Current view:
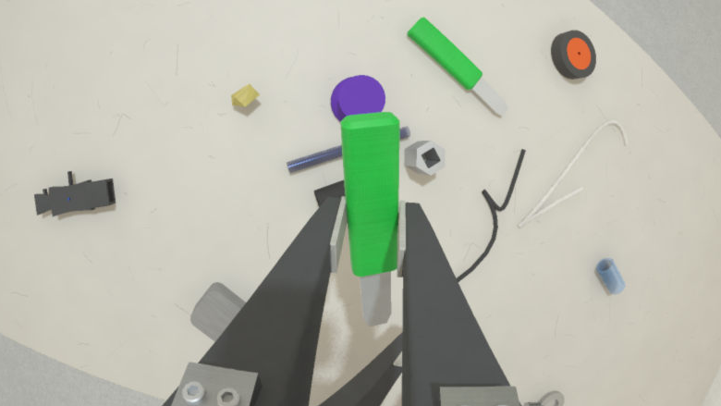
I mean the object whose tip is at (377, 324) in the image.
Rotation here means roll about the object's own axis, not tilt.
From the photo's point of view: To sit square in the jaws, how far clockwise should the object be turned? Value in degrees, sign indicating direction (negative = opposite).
17
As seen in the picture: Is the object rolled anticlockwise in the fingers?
Yes
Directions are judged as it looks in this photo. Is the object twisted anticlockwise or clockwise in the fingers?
Anticlockwise
